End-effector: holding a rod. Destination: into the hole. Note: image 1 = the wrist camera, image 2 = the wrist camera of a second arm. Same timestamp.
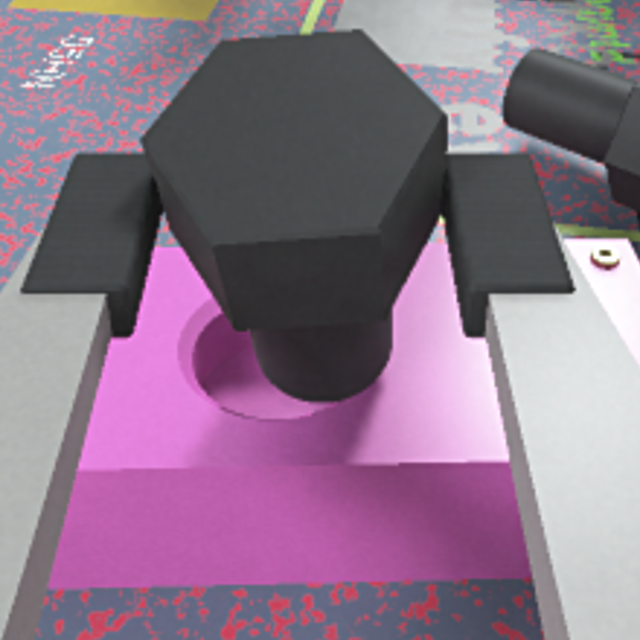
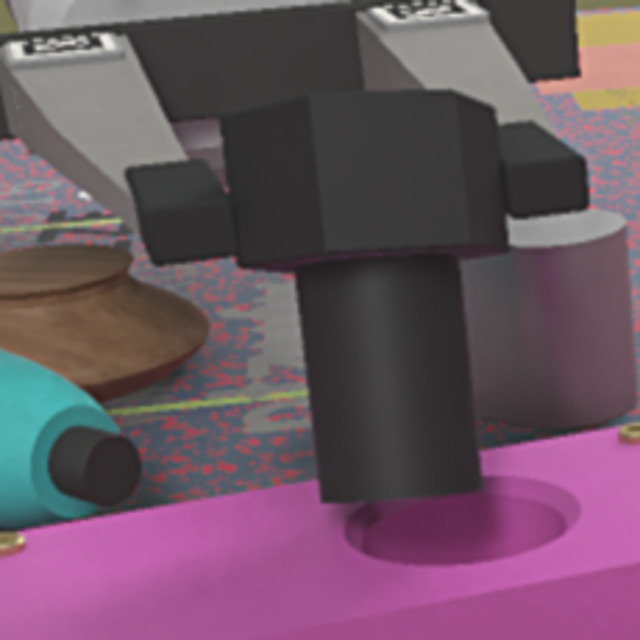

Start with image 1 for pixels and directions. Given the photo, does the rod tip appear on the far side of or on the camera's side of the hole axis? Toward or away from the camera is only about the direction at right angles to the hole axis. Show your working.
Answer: Image 1: tip at [323, 337], hole at [278, 343]
Image 2: tip at [402, 495], hole at [463, 518]
Let g be the gap along the axis, d the offset away from image 1's camera, and s the offset to the right in image 1
s ≈ 6.7 mm
In image 1 it looks 0.5 mm out along the axis: 0.73 g + 0.69 d - 0.02 s = 0.5
In image 2 it looks 3.6 mm out along the axis: 0.93 g - 0.36 d - 0.08 s = 3.6
Solving: g = 3.4 mm, d = -2.7 mm
Answer: Camera's side

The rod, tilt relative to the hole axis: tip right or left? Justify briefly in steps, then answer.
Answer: Tip at [323, 337]
30 mm back along its center line: [306, 216]
If it were straight, that would be at [323, 163]
The difference has a component of 19.1 px left
At about 7.97 px/mm, that's 19.1 / 7.97 = 2.4 mm
Its tail end leans asin(2.4 / 30) = 5° that way, so its tip points right
Answer: Right

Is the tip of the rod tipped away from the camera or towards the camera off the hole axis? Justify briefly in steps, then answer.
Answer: If it were straight, the rod would be seen about 47° from end-on
It's seen about 29° from end-on
Its tail end leans 47 - 29 = 18° towards the camera, so its tip points away from the camera
Answer: Away
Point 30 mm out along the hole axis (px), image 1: [272, 174]
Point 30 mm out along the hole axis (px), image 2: [435, 285]
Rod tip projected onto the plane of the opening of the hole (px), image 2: [406, 520]
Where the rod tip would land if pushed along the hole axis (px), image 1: [323, 354]
